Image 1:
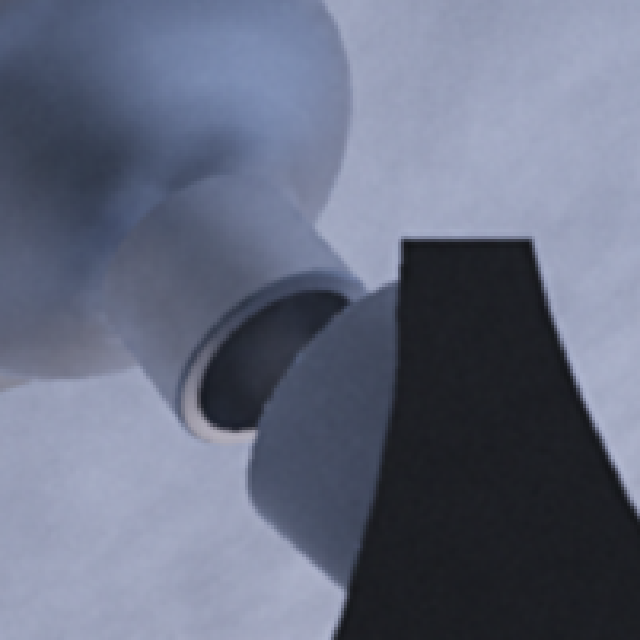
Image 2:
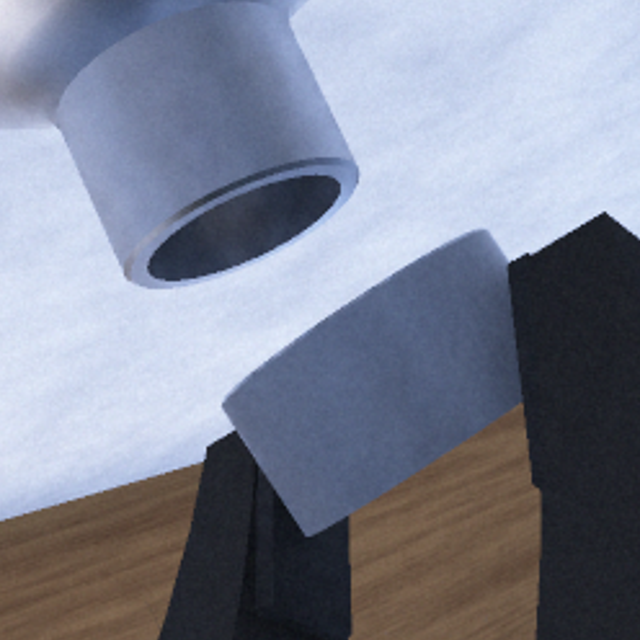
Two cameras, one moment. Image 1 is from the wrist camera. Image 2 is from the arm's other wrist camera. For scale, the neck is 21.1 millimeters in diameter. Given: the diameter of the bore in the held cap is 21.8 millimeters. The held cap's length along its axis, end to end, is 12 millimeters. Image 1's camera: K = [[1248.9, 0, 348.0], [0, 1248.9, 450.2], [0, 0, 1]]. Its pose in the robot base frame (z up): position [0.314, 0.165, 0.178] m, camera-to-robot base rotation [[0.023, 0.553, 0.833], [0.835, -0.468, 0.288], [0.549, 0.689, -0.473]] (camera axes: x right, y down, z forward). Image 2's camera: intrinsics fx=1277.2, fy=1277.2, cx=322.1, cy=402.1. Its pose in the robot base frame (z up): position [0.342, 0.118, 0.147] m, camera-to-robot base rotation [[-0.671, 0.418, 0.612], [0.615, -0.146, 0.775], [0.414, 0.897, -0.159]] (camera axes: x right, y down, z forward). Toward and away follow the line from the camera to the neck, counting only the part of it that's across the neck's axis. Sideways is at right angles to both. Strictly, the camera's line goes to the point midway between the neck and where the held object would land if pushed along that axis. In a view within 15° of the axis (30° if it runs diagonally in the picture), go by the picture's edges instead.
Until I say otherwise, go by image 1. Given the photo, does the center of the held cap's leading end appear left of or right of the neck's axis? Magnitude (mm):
3.0 mm right

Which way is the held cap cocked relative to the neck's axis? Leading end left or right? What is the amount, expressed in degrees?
11° left

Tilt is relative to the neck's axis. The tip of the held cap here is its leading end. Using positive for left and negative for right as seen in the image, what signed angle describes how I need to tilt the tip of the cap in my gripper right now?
-11°

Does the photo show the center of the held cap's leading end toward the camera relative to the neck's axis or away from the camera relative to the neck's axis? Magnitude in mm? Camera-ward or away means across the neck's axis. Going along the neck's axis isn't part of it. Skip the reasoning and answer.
4.2 mm toward

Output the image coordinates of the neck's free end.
(280, 363)

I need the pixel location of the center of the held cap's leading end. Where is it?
(357, 403)

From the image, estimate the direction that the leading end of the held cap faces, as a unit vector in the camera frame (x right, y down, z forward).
[-0.69, -0.56, 0.45]

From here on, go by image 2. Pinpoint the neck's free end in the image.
(245, 230)

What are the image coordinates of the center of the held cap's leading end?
(352, 317)

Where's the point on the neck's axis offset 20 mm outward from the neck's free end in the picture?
(347, 450)

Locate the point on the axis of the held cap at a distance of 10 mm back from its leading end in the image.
(422, 423)

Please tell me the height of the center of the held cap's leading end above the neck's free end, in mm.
10.8

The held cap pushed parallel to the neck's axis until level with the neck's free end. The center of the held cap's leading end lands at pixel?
(296, 198)

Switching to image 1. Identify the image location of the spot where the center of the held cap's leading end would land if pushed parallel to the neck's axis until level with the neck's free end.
(289, 321)
